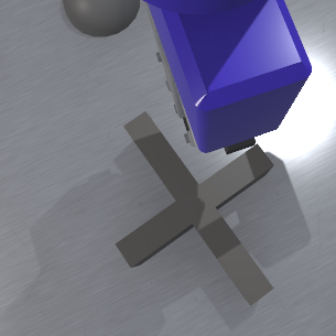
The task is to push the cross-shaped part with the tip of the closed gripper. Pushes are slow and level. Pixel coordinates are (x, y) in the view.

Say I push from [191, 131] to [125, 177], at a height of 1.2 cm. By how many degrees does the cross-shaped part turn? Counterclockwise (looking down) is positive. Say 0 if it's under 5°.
42
